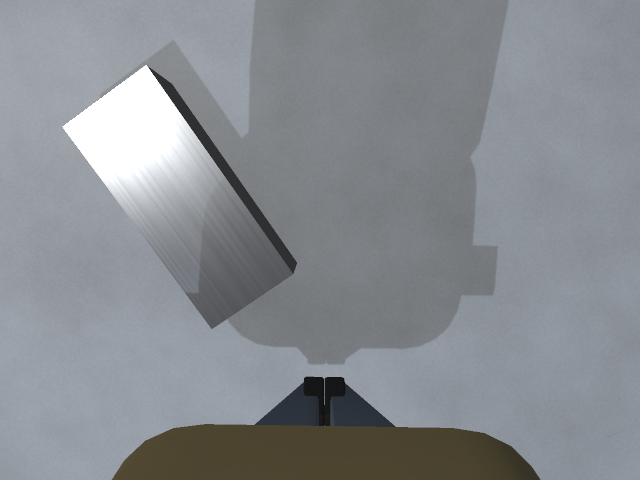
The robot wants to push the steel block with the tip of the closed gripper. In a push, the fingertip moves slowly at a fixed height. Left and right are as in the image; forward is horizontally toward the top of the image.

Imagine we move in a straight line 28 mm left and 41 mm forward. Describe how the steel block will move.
It slides along with almost no turn.
